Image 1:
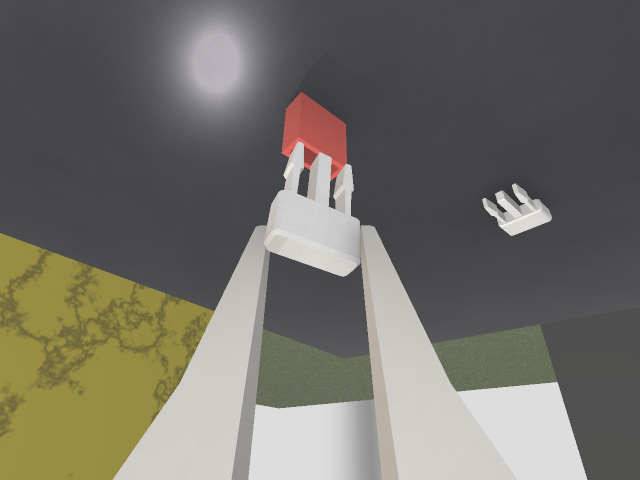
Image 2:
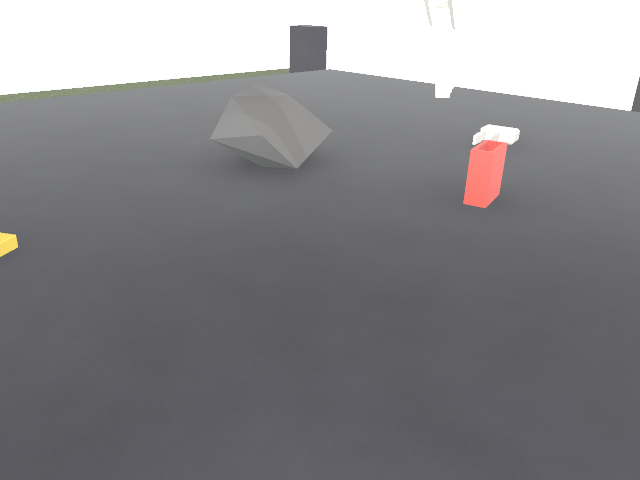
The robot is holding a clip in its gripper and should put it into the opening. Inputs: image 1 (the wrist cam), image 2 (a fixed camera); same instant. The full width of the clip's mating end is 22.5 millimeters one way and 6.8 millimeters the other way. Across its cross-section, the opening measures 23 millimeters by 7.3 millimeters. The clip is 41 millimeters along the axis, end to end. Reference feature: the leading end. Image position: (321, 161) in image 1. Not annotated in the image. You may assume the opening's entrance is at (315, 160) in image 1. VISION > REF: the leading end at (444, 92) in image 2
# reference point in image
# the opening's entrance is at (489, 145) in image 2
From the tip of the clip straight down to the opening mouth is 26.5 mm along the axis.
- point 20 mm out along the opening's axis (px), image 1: (313, 196)
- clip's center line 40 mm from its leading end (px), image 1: (312, 255)
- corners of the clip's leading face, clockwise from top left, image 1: (298, 141), (351, 166), (341, 179), (289, 156)
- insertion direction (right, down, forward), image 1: [0.02, -0.85, 0.52]
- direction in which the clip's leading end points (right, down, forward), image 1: [0.07, -0.78, 0.62]
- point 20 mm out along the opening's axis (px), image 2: (495, 107)
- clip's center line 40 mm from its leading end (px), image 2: (445, 6)
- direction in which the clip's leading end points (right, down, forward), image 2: [0.08, 0.89, 0.45]
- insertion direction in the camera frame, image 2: [-0.04, 0.92, 0.40]
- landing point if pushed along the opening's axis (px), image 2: (438, 145)
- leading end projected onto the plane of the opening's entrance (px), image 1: (322, 109)
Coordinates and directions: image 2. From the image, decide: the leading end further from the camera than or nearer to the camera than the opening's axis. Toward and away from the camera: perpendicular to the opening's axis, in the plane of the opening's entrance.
nearer
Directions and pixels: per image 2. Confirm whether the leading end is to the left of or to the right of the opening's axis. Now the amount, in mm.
left, 26 mm
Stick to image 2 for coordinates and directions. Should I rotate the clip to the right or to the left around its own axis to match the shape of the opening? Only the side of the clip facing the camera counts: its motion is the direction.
left
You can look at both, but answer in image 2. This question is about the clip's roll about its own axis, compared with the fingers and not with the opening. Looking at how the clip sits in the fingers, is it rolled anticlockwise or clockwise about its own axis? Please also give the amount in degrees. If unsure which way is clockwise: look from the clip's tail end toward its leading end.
clockwise, 27 degrees
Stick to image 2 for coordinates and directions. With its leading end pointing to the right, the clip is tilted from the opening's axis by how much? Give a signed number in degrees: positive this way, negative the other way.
6
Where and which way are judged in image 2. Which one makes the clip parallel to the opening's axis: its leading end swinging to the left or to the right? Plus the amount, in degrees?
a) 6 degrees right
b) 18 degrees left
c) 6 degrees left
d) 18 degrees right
c
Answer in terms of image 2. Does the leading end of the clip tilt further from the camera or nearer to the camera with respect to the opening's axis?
further
